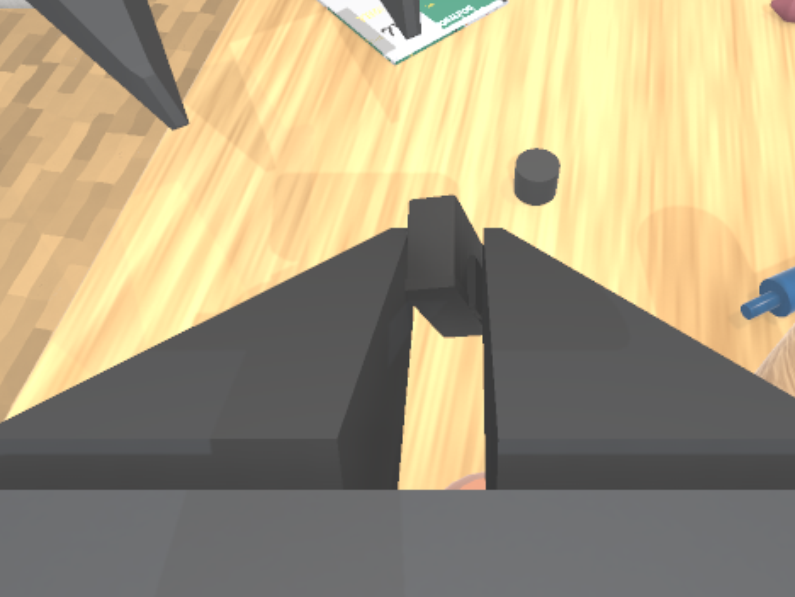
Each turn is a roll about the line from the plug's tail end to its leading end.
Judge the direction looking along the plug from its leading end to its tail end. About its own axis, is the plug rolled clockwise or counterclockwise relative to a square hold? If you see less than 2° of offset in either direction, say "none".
Clockwise
